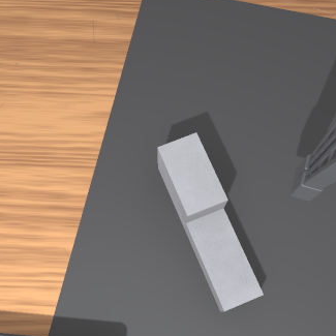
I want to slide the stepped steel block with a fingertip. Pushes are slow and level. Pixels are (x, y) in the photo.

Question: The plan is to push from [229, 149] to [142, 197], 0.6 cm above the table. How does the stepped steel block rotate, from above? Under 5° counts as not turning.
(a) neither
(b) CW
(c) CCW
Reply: c
